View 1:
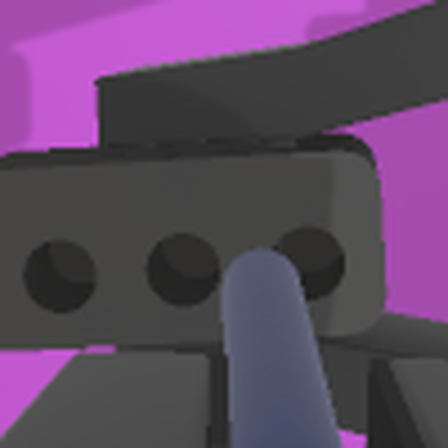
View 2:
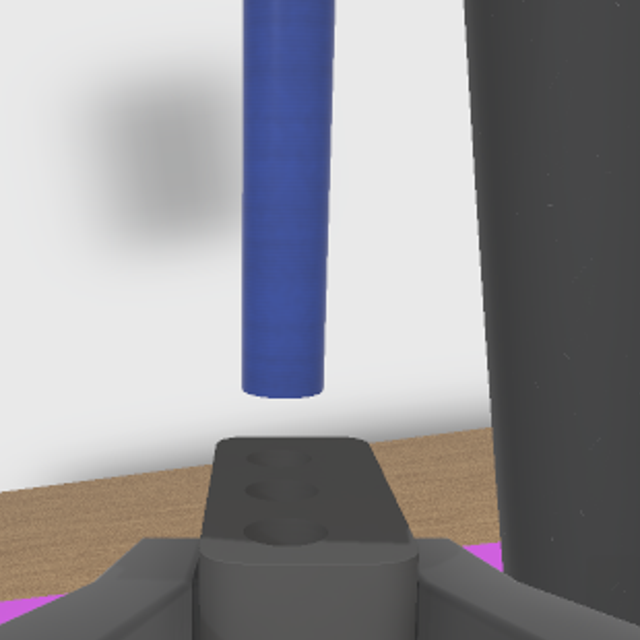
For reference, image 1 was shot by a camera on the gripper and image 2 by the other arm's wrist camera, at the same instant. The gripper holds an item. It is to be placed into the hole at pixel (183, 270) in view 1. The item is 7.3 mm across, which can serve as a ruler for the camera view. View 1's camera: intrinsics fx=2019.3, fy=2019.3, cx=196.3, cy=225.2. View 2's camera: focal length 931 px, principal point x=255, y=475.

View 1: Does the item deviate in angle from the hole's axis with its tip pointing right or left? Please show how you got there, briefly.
Tip at x=261, y=287
50 mm back along its center line: x=275, y=395
If it were straight, that would be at x=236, y=402
The difference has a component of 38.8 px right
At about 14.24 px/mm, that's 38.8 / 14.24 = 2.7 mm
Its rear end leans asin(2.7 / 50) = 3° that way, so its tip points left
Answer: Left
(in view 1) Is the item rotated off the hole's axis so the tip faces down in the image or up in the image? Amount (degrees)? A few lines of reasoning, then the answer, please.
Tip at x=261, y=287
50 mm back along its center line: x=275, y=395
If it were straight, that would be at x=236, y=402
The difference has a component of 7.0 px up in the image
At about 13.96 px/mm, that's 7.0 / 13.96 = 0.5 mm
Its rear end leans asin(0.5 / 50) = 1° that way, so its tip points down in the image
Answer: 1 degree down
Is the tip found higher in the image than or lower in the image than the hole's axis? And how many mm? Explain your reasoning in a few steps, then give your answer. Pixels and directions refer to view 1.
Tip at x=261, y=287, hole at x=183, y=270
Gap along the axis ≈ 12.1 mm
Pushed straight in, it lands at x=265, y=268
Its miss has a component of 2.7 px up in the image
Scale that way ≈ 9.81 px/mm
Offset = 2.7 / 9.81 = 0.3 mm
Answer: 0.3 mm higher
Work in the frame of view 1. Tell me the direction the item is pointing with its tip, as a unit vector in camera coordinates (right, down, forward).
[0.01, -0.12, 0.99]
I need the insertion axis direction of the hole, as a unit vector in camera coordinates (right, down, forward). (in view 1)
[0.07, -0.13, 0.99]
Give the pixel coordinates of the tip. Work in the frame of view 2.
x=282, y=388
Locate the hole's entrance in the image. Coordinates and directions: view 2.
x=281, y=490
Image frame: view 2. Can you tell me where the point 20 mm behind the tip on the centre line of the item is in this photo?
x=286, y=152
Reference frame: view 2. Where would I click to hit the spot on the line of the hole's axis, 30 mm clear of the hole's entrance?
x=284, y=181
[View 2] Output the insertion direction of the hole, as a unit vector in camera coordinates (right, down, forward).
[0.00, 0.96, 0.28]
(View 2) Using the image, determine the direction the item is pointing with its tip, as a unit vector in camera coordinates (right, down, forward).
[-0.01, 0.94, 0.33]
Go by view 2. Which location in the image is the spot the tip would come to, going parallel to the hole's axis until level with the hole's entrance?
x=281, y=516
